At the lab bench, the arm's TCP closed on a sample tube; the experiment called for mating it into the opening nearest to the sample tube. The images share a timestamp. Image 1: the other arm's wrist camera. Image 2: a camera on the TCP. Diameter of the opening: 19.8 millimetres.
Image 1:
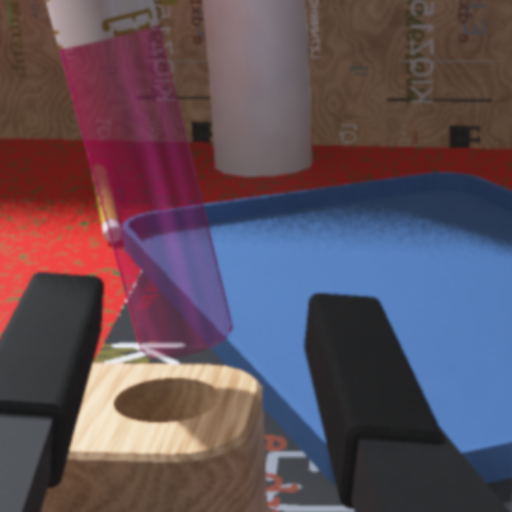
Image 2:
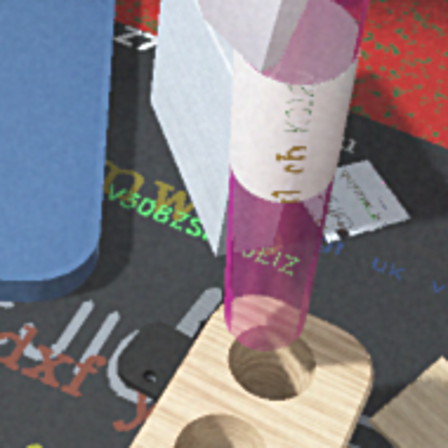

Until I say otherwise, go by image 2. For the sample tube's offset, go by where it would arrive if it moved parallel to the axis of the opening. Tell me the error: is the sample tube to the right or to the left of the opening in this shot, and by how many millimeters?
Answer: To the left, 4.4 millimeters
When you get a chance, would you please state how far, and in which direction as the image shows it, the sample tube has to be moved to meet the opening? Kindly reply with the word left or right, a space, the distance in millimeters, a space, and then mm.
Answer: right 4.4 mm
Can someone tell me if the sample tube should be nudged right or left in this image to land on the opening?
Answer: It should be nudged right.
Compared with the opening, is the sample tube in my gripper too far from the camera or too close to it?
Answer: It's too far from the camera.
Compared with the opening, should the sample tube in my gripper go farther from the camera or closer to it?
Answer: It should go closer to the camera.
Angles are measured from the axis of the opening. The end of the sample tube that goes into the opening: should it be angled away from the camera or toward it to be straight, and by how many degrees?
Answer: Toward the camera, 10°
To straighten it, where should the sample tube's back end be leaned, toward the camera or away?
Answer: It should be leaned away from the camera.
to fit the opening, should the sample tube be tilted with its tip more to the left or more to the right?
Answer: left
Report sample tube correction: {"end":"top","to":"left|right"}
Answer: {"end":"top","to":"right"}
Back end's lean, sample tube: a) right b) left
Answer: b
